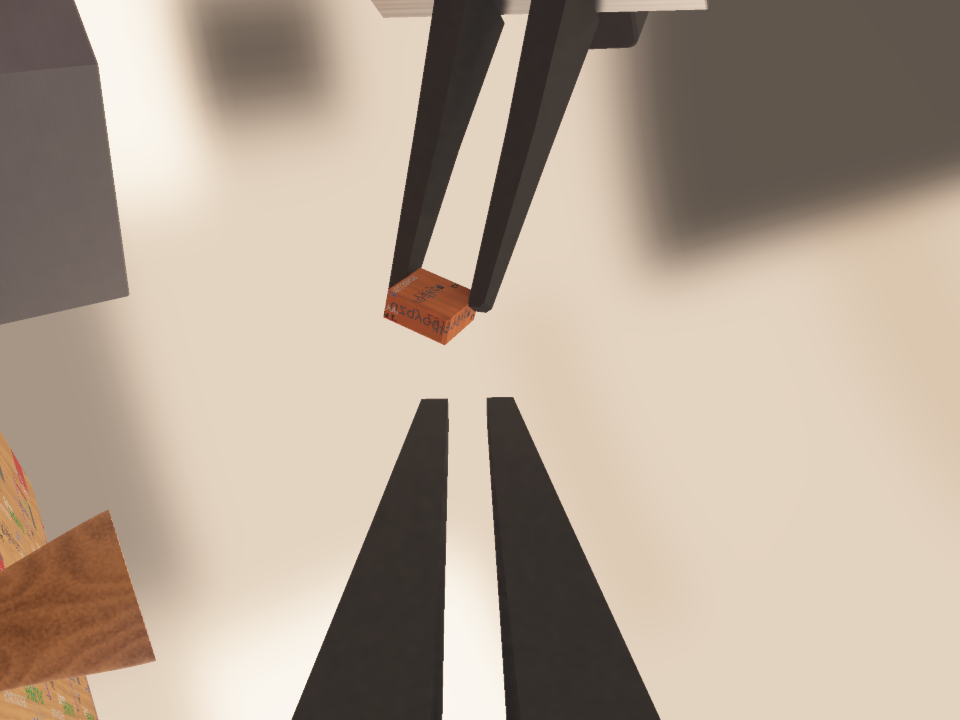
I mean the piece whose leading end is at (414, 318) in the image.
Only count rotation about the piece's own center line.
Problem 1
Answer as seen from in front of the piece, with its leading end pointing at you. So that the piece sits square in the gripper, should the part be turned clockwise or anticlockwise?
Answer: Anticlockwise

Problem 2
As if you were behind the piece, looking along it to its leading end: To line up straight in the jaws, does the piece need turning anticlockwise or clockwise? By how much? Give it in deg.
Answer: 17° clockwise

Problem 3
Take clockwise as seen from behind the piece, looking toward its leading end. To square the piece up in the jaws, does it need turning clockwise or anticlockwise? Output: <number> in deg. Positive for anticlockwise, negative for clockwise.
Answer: -17

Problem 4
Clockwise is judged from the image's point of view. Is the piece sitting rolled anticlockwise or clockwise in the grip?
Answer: Clockwise
